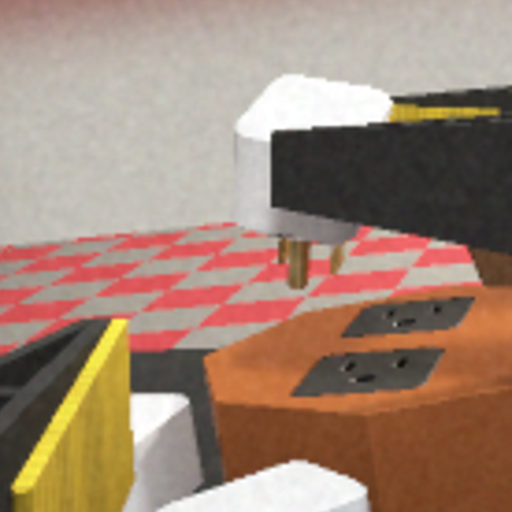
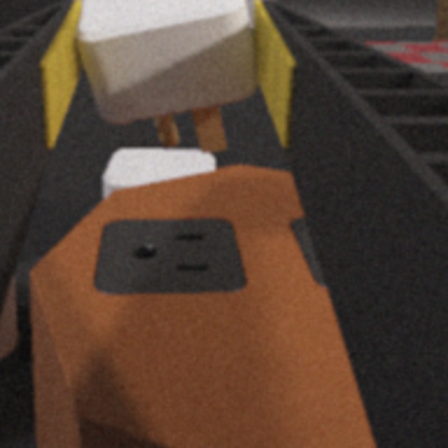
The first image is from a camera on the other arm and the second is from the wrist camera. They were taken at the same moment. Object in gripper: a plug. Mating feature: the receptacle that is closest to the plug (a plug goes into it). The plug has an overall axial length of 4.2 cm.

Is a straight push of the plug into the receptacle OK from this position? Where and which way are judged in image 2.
Not yet. Swing the plug's back end 12° right and 17° to the far side, pivoting on its tip. Move the plug 5.9 mm left and 14.3 mm to the near side. Then guide it straight in.
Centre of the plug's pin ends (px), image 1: (304, 274)
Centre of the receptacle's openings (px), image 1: (369, 371)
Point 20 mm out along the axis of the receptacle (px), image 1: (357, 287)
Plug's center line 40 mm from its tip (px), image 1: (315, 115)
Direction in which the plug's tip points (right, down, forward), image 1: [-0.08, 0.87, 0.49]
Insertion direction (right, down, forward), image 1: [0.14, 0.96, 0.24]
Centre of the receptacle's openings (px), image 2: (168, 251)
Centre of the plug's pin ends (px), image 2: (192, 138)
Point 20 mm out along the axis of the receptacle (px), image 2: (168, 172)
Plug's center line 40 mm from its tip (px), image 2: (158, 1)
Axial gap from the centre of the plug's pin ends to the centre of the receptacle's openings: 22.7 mm
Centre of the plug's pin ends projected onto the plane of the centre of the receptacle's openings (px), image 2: (192, 221)
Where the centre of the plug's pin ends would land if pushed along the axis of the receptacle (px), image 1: (318, 367)
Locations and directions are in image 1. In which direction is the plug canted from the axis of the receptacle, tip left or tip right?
Left
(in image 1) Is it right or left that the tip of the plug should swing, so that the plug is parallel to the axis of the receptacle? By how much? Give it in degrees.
Right, 12°
